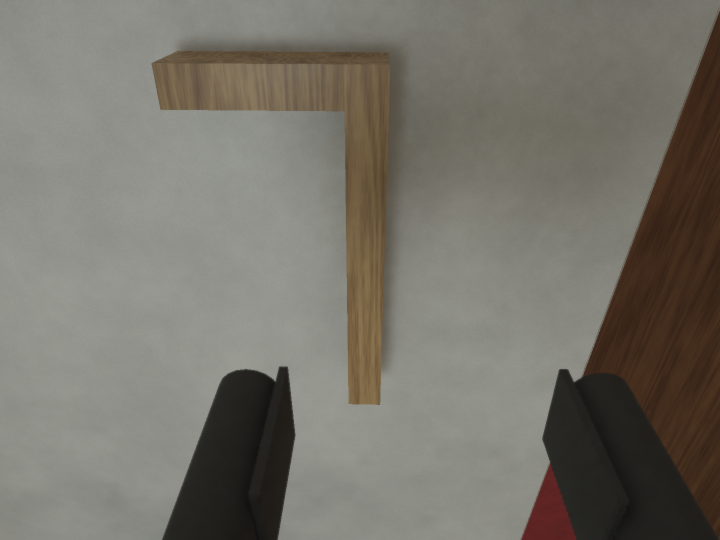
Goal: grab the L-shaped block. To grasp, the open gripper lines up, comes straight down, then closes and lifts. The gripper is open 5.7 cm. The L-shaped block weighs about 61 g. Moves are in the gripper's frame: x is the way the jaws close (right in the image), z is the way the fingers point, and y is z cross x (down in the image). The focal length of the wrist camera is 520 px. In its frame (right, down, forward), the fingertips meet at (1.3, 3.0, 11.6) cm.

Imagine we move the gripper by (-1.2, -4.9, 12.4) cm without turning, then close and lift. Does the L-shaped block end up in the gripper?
No.
